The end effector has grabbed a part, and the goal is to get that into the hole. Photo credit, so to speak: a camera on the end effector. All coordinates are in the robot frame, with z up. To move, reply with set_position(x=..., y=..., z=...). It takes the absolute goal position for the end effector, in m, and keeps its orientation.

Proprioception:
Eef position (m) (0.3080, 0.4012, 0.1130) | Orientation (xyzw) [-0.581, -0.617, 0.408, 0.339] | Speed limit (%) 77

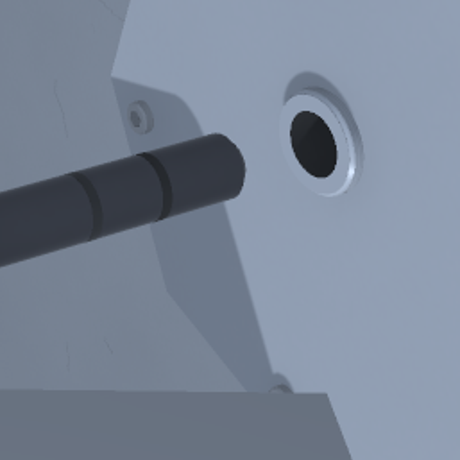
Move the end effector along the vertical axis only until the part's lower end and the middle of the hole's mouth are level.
set_position(x=0.3080, y=0.4012, z=0.0979)
